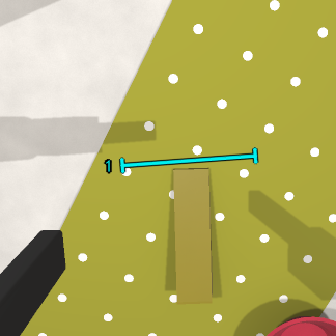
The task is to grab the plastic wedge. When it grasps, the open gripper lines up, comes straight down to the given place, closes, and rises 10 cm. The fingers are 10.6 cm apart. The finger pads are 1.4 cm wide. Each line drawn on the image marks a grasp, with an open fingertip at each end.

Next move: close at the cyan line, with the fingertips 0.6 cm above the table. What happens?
The fingers miss it, and close on air.
